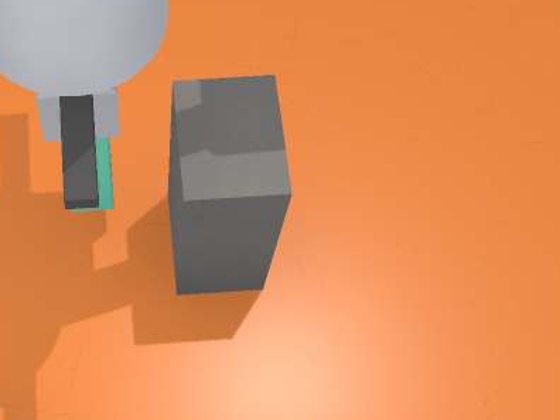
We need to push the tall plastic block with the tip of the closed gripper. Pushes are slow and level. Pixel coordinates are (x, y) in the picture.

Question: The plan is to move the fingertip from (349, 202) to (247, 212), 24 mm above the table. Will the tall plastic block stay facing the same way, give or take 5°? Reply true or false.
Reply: true
